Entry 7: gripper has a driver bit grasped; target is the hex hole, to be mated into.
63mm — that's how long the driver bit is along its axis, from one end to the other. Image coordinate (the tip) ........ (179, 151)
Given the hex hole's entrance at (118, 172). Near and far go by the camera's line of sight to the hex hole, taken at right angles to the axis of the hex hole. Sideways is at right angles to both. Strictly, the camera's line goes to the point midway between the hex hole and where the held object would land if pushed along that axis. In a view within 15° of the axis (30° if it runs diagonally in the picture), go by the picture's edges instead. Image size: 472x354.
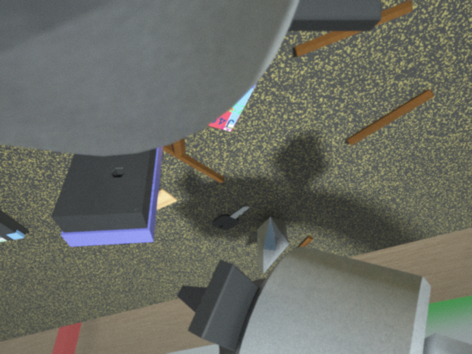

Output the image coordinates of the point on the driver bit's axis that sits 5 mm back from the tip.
(178, 144)

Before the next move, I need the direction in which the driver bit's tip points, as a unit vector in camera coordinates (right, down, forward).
[-0.04, 0.64, 0.77]

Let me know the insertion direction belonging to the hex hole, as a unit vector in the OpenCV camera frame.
[-0.04, 0.65, 0.76]

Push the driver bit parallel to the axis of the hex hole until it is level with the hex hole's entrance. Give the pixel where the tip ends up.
(182, 171)

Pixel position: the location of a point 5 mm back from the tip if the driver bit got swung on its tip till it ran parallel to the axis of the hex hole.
(178, 144)
